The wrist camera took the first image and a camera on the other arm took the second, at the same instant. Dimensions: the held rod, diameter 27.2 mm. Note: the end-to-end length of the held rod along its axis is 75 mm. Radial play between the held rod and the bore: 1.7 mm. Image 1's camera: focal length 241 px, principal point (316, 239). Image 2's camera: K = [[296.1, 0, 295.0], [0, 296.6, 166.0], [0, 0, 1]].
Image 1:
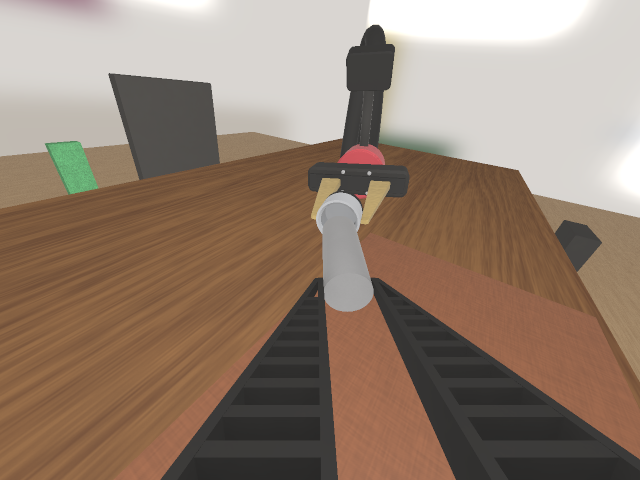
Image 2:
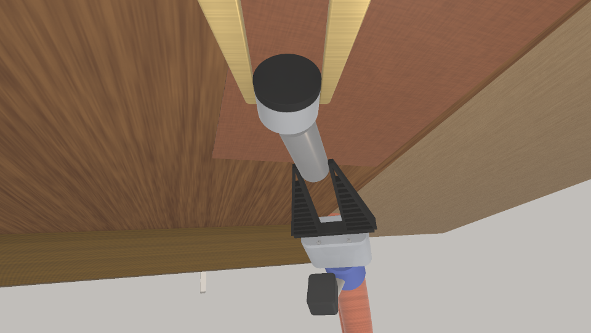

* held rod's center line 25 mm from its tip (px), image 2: (302, 139)
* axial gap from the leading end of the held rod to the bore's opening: 14.3 mm
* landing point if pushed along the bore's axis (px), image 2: (294, 106)
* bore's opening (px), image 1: (337, 221)
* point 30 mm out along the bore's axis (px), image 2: (289, 135)
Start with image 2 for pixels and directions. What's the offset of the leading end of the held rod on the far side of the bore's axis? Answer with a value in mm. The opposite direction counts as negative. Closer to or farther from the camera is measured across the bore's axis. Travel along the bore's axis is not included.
1.9
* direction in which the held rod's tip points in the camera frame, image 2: [-0.24, -0.44, -0.86]
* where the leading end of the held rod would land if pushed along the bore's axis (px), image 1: (341, 224)
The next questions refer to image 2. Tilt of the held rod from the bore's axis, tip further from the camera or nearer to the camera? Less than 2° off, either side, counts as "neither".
neither
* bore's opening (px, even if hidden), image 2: (288, 109)
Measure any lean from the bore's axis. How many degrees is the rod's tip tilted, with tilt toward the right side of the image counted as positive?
-14°
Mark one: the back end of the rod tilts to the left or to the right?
right
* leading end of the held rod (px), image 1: (339, 231)
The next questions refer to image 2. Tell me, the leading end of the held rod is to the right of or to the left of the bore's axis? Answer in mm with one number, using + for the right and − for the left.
3.9
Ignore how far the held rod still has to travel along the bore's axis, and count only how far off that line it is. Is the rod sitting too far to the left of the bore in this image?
No
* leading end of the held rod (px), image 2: (294, 120)
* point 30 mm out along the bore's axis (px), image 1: (330, 237)
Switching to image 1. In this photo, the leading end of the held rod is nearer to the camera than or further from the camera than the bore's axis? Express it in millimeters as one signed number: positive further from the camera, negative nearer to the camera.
0.7
